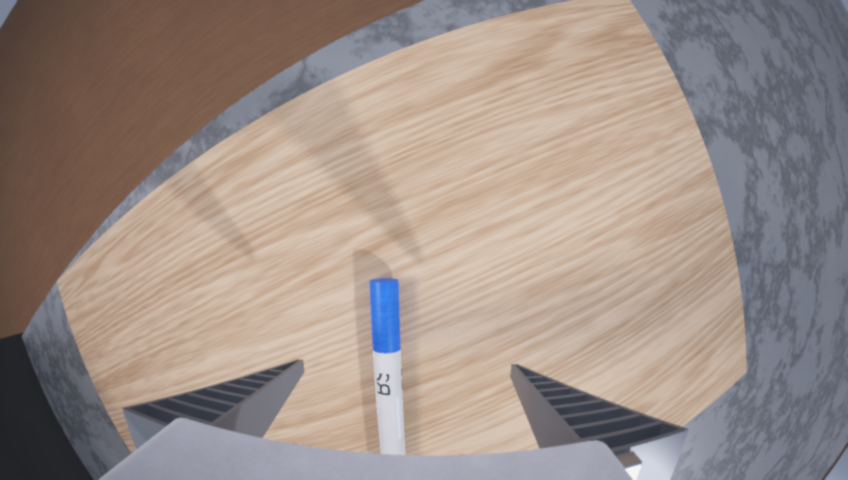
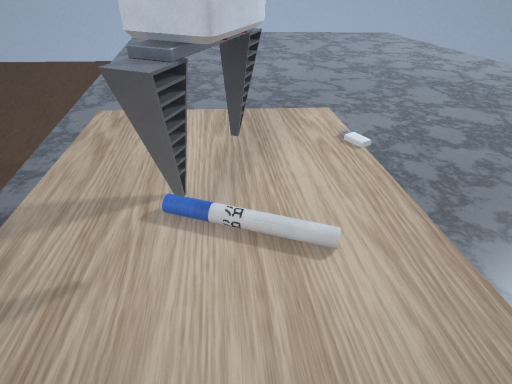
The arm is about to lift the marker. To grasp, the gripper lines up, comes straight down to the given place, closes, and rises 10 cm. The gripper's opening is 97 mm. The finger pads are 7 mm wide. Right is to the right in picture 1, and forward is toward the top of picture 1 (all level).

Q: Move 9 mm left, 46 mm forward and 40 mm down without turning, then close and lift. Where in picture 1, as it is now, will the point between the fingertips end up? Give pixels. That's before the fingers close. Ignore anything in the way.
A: (392, 262)

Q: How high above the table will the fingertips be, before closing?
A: 8 mm

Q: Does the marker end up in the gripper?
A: No.

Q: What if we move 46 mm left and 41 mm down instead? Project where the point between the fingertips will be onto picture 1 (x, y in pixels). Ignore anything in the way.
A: (332, 339)

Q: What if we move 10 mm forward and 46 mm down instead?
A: (410, 323)

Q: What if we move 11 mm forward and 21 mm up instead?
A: (401, 369)

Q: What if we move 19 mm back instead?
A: (406, 407)

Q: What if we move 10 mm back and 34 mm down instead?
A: (409, 362)

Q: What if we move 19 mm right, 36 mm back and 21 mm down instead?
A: (443, 414)
